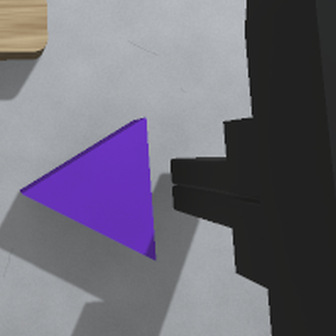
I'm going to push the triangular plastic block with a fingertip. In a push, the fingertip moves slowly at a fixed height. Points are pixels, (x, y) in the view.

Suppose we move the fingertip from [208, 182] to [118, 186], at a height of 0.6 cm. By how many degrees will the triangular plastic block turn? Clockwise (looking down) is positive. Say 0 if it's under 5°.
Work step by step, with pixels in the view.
In the view, it goes mostly left.
The center of mass is at [102, 188].
The push's line passes through the center of mass.
Pushing left, through the center of mass, slides it with almost no turn.
Answer: 0
